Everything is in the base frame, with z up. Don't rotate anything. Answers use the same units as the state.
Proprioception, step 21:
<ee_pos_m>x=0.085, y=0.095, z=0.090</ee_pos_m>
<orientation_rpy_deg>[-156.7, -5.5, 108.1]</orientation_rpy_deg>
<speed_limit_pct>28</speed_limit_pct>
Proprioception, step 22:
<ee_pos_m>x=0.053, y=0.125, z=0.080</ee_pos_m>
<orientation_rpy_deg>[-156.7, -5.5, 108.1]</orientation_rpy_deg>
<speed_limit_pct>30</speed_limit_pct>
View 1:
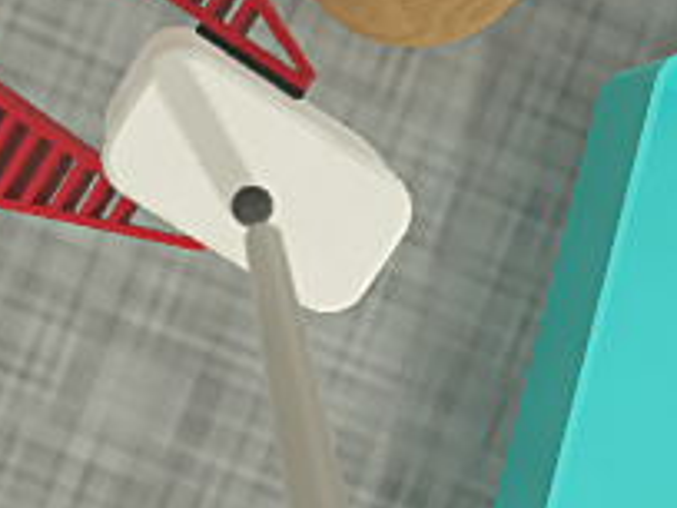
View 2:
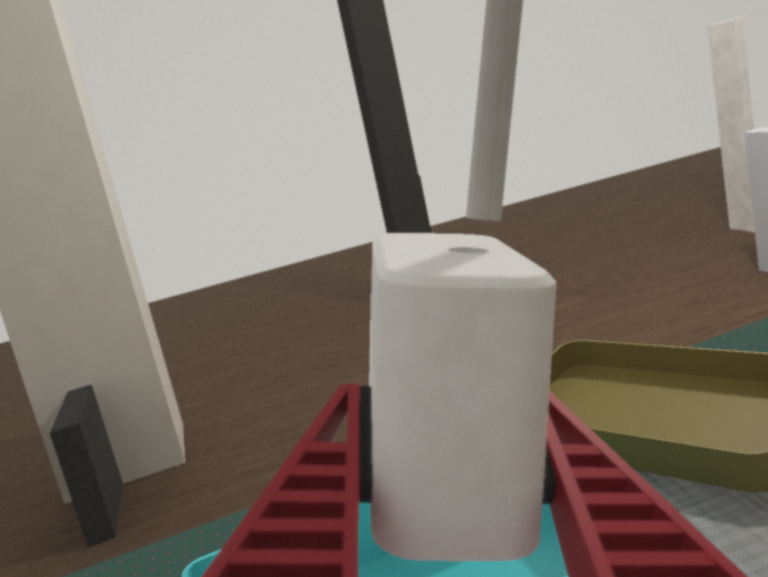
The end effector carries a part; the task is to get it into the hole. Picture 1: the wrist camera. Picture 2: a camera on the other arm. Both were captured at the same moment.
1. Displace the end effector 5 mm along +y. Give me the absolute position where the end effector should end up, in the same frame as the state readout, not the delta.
x=0.053, y=0.130, z=0.080
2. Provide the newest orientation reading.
[-156.7, -5.5, 108.1]
